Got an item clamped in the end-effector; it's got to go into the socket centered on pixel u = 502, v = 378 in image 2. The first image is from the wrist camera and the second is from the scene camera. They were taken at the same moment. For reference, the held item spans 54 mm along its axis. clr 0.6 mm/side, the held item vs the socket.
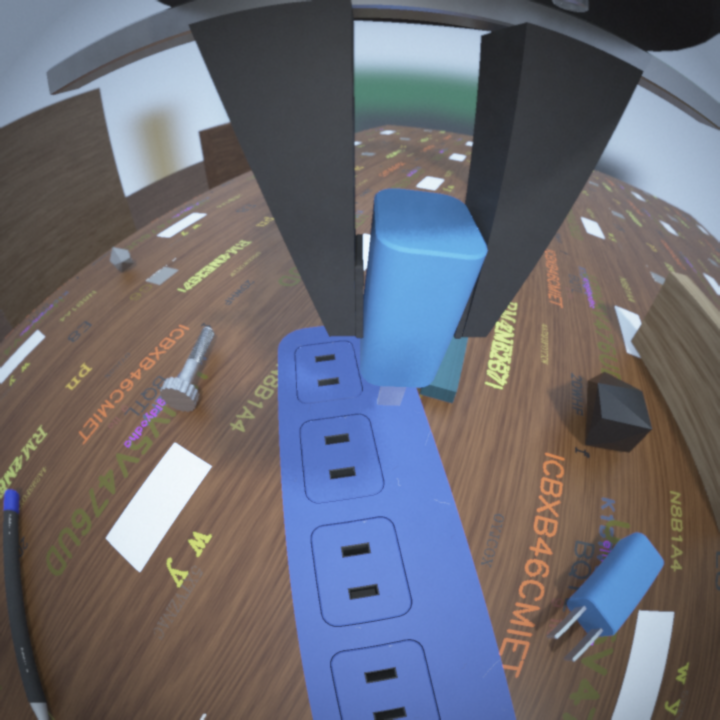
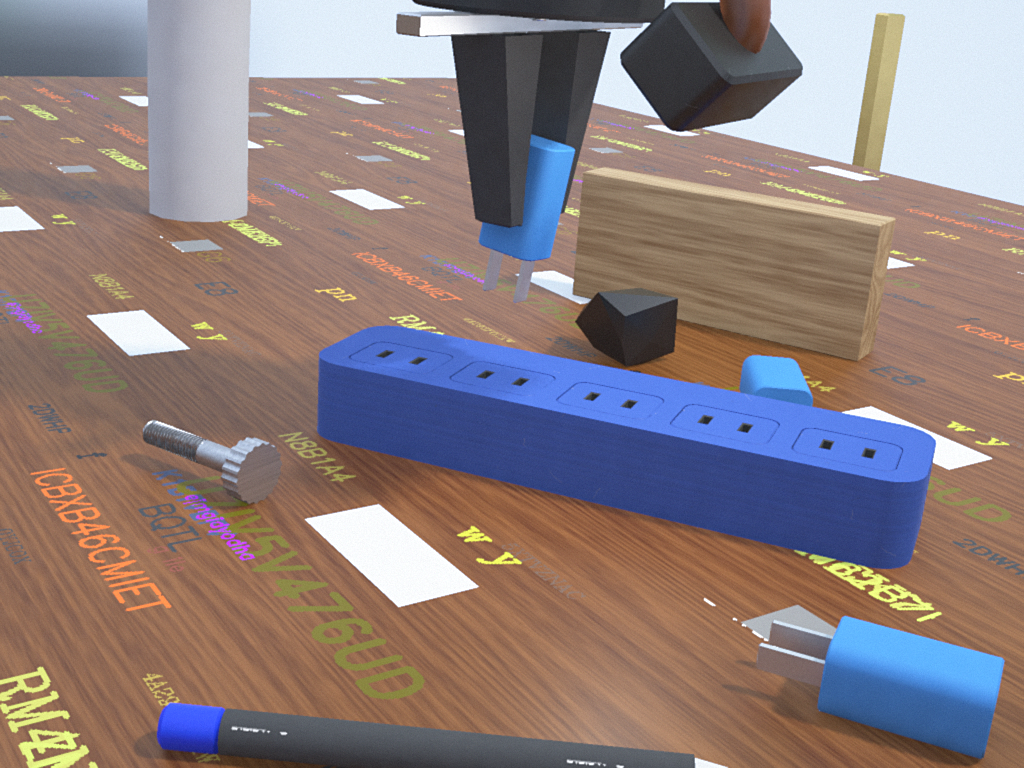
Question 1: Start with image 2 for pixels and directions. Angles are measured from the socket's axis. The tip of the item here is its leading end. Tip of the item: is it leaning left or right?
Left.

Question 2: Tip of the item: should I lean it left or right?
Right.

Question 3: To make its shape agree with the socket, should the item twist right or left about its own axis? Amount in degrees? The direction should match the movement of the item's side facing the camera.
10 degrees right

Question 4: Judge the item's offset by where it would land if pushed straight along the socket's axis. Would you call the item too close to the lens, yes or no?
No

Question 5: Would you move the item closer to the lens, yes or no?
Yes

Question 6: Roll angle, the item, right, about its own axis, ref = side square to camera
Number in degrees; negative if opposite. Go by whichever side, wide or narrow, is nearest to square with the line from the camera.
-30
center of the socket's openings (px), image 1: (339, 455)
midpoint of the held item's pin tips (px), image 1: (387, 384)
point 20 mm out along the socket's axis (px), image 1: (335, 423)
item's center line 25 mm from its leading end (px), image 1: (402, 326)
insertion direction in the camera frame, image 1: [0.00, 0.69, 0.73]
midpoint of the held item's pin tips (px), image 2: (504, 295)
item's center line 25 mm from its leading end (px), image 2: (519, 225)
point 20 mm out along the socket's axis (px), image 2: (507, 320)
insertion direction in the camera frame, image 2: [-0.07, 0.94, 0.33]
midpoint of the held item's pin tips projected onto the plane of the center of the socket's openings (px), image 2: (499, 360)
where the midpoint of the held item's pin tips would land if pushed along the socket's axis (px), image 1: (383, 427)
